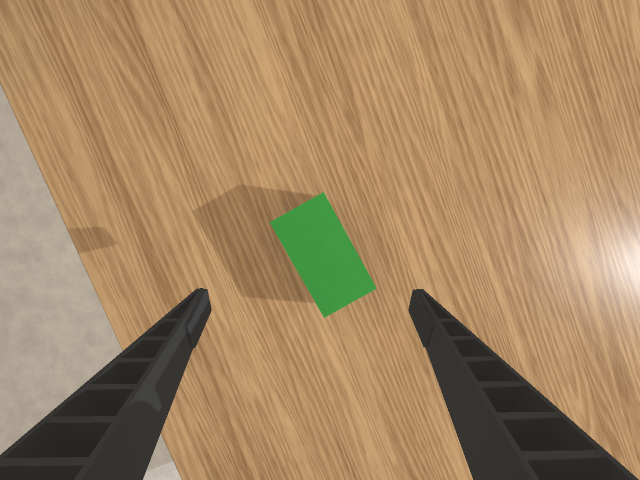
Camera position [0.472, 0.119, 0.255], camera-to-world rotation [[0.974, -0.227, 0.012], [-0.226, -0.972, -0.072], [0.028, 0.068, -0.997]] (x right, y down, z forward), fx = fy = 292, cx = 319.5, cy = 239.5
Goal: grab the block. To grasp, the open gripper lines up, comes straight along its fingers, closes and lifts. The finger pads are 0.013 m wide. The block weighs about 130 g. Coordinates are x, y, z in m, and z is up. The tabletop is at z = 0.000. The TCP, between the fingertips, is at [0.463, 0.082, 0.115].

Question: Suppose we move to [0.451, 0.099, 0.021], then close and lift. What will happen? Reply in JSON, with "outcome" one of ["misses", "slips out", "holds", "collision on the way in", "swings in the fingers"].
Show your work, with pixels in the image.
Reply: Open fingertips: [230, 250] and [351, 251]
Their height above the table: 0.021 m
Way in: a finger hits the block at [357, 273].
Answer: {"outcome": "collision on the way in"}

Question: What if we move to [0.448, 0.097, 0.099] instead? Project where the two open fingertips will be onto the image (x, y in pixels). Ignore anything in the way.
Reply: [186, 270] and [367, 271]

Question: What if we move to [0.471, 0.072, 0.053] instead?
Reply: [255, 285] and [394, 286]

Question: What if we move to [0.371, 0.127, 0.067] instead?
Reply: [75, 243] and [230, 245]
